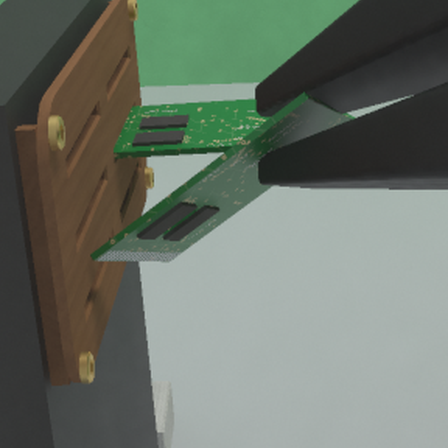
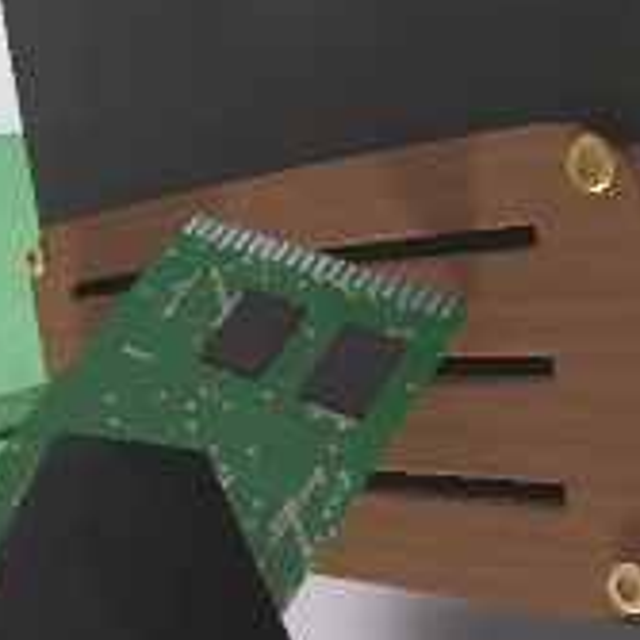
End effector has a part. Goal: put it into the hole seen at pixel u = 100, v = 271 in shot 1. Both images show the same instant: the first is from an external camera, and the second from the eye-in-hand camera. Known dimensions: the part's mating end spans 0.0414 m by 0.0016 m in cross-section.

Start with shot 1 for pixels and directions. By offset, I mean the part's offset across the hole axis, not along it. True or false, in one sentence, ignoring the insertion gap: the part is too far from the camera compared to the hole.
True, it is too far from the camera.
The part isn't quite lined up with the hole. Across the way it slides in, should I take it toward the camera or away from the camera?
toward
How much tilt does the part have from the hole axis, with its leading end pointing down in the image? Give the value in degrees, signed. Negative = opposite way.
32
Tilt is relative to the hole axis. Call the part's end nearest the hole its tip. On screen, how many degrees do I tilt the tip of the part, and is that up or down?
32°, up
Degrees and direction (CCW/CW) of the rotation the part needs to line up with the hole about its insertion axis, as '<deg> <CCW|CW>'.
29 CCW
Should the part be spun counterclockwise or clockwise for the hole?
Counterclockwise
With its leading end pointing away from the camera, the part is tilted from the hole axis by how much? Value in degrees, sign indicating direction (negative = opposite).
15
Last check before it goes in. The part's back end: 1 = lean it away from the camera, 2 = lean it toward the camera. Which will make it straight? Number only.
1
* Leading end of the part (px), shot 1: (132, 258)
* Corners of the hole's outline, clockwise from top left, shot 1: (113, 230), (114, 241), (86, 319), (85, 307)
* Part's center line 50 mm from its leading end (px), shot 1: (307, 128)
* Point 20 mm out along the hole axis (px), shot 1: (189, 268)
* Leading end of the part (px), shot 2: (324, 256)
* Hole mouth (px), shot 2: (398, 249)
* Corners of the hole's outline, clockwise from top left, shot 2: (283, 253), (533, 224), (536, 247), (286, 272)
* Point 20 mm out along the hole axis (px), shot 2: (291, 267)
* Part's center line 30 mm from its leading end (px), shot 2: (204, 424)
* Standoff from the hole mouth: 6.1 mm
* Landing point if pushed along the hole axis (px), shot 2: (355, 251)
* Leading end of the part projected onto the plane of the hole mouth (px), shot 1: (105, 260)
